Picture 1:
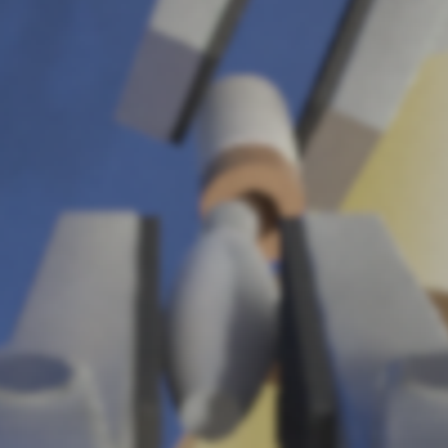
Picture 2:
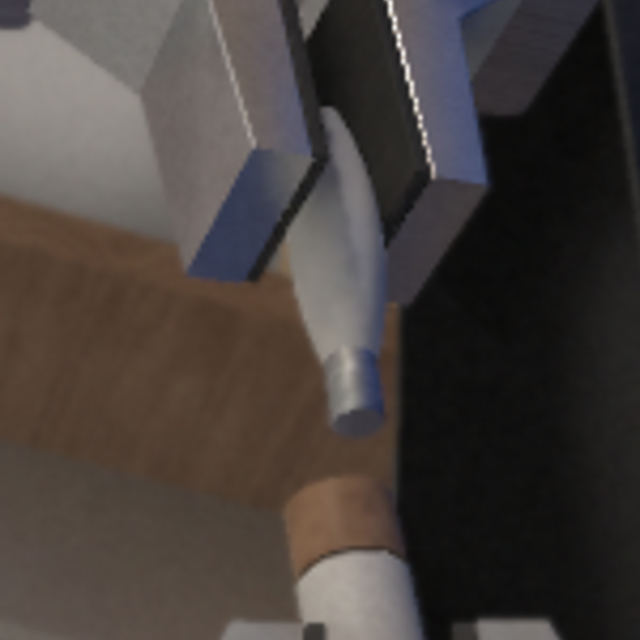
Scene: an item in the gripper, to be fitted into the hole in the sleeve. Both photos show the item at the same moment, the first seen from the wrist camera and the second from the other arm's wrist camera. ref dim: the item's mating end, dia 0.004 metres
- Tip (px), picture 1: (229, 226)
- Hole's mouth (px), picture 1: (253, 215)
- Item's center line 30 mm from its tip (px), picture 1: (212, 407)
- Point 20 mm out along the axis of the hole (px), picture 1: (267, 321)
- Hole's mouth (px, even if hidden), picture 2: (338, 506)
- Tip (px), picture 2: (358, 423)
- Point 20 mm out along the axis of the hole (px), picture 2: (297, 289)
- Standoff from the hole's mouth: 6 mm
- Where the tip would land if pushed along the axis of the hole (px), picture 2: (373, 496)
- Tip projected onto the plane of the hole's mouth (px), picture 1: (226, 195)

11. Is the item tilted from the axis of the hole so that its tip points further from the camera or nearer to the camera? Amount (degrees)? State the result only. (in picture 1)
Further, 1°

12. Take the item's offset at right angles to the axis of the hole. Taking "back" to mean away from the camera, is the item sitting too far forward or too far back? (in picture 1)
too far forward

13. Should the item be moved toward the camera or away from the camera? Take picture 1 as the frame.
away from the camera

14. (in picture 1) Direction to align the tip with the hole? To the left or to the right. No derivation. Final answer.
Right

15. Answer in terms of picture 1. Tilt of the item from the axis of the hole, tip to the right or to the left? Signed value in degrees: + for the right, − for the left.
4

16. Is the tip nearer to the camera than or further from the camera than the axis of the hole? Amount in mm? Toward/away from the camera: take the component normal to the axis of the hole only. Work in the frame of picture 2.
0 mm

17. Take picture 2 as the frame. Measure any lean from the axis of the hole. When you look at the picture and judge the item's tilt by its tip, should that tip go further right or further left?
The tip should go further right.

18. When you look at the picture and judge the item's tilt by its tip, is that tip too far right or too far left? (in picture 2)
The tip is too far left.
